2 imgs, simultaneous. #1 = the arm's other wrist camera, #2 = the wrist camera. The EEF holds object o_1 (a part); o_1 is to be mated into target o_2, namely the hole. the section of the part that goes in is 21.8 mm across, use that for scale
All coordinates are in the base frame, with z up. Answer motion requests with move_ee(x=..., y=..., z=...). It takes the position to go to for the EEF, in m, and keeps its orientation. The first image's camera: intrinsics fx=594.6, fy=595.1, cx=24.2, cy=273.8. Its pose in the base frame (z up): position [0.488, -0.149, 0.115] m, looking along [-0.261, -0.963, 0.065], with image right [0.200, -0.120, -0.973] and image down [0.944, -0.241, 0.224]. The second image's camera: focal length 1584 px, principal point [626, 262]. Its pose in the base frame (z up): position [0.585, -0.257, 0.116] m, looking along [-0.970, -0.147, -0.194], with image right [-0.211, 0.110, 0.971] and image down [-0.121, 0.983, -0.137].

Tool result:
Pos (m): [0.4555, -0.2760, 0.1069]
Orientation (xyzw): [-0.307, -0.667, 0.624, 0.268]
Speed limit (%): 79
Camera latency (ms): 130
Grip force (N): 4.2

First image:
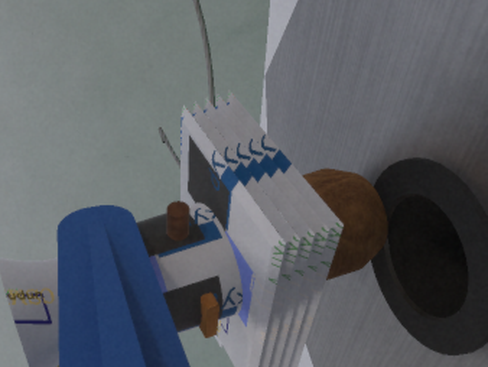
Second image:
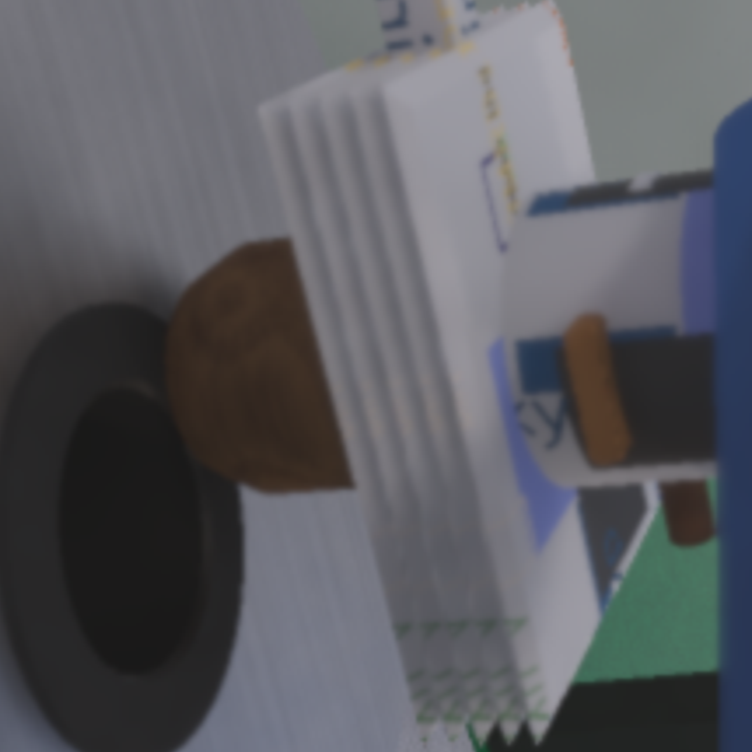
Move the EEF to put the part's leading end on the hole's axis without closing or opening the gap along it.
move_ee(x=0.4691, y=-0.2632, z=0.1069)
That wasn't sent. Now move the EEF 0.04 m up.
move_ee(x=0.4555, y=-0.2760, z=0.1469)
